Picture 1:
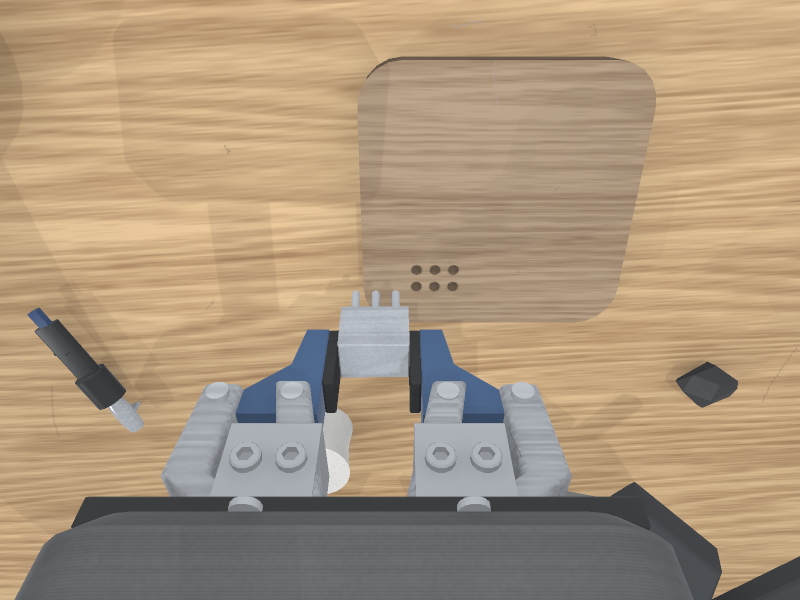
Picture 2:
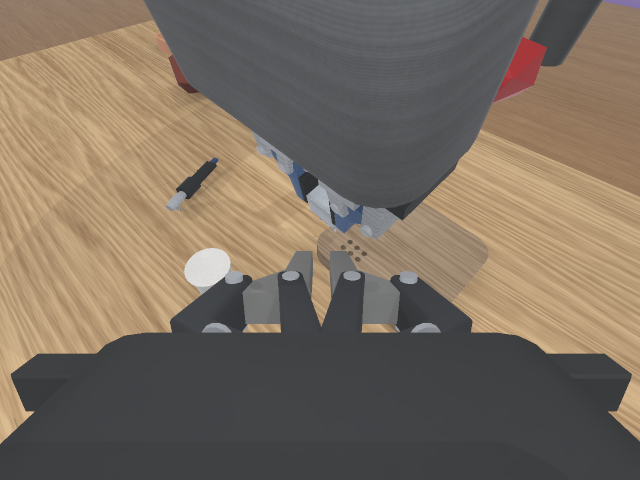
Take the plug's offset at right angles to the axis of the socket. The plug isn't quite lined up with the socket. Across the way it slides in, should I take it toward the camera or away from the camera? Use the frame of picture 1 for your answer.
toward
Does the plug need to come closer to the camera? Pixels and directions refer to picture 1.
Yes.
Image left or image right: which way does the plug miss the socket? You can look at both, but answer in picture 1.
Image left
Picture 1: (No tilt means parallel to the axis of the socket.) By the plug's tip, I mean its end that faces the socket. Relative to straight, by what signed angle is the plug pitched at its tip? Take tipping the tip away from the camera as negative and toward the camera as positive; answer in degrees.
+13°
